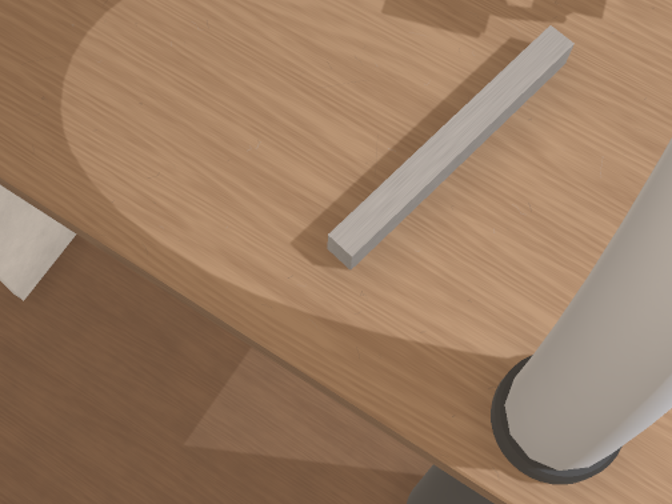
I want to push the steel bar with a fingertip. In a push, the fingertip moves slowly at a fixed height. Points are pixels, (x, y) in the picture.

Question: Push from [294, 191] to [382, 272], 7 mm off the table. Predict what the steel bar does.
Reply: It slides, and turns counterclockwise by about 20° (seen from above).
